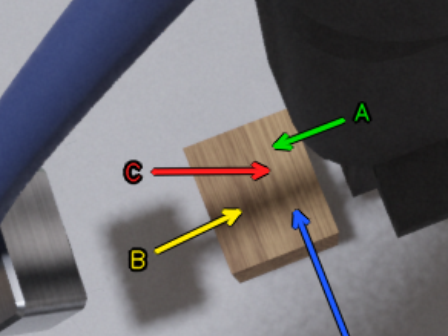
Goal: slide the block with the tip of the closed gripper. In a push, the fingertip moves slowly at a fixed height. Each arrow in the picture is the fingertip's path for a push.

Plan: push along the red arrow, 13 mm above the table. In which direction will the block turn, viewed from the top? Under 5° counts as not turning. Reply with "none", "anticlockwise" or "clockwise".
clockwise

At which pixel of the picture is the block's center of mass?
(263, 198)

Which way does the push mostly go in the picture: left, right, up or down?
right

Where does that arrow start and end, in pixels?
From (154, 171) to (266, 170)
